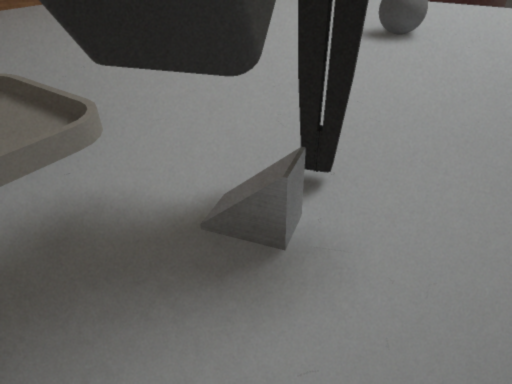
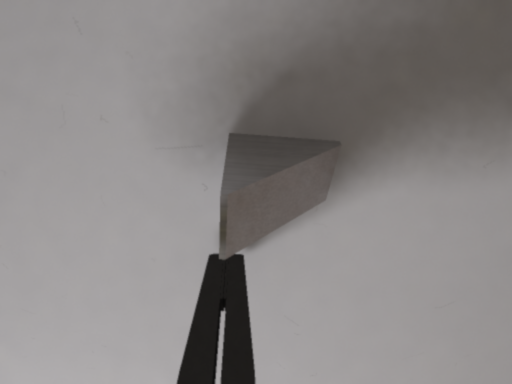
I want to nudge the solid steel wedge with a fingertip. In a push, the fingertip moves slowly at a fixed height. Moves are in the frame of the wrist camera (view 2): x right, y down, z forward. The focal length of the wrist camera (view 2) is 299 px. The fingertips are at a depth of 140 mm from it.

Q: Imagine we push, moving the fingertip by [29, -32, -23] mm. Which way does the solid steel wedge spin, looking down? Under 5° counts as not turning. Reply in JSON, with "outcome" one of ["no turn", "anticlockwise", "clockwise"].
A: {"outcome": "anticlockwise"}

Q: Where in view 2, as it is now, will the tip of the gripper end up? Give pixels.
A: [295, 191]
